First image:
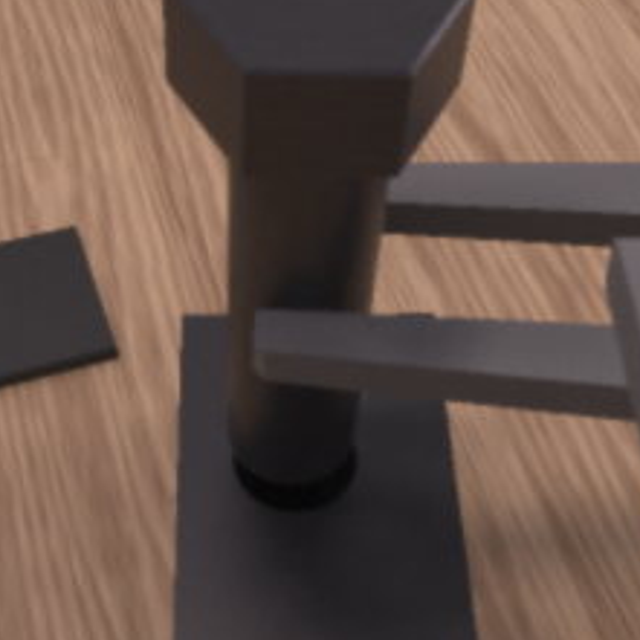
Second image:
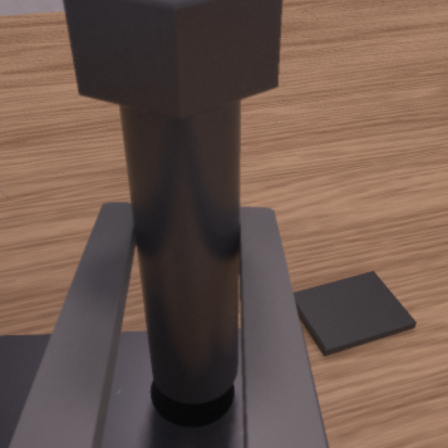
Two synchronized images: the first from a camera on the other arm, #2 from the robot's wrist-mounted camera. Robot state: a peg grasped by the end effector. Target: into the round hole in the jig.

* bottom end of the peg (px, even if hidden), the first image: (291, 431)
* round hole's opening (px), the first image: (295, 457)
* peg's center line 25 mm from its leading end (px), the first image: (296, 346)
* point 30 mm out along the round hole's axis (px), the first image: (302, 351)
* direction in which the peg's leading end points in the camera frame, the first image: [-0.07, 0.64, 0.77]
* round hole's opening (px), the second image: (192, 389)
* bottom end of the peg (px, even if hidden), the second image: (195, 369)
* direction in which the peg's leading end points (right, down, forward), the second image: [0.00, 0.79, 0.62]
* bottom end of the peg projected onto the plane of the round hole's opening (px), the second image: (194, 386)
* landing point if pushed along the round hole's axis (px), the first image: (289, 454)
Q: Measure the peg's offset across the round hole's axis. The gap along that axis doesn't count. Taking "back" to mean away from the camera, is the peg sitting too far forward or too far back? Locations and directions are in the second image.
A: too far back
